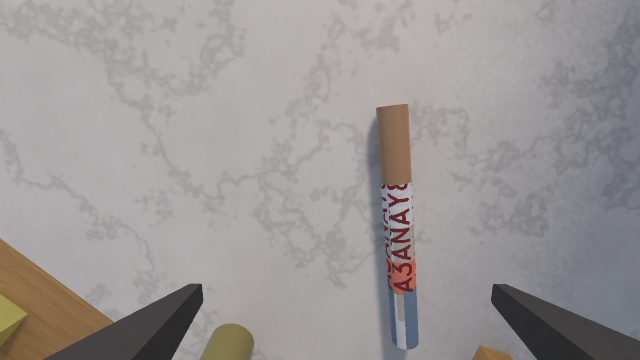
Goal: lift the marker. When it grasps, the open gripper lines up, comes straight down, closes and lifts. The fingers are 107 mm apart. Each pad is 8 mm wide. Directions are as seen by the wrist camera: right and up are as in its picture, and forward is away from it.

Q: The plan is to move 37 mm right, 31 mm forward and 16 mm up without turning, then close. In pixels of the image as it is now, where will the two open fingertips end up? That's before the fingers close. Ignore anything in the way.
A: [306, 231] and [528, 232]

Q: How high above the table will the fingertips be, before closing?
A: 29 mm

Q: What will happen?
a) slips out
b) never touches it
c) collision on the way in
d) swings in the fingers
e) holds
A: b

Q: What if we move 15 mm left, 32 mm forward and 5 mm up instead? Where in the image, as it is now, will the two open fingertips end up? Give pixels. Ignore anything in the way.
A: [200, 254] and [420, 254]

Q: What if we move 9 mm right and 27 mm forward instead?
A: [246, 268] and [475, 269]

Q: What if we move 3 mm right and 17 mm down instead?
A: [210, 338] and [499, 338]
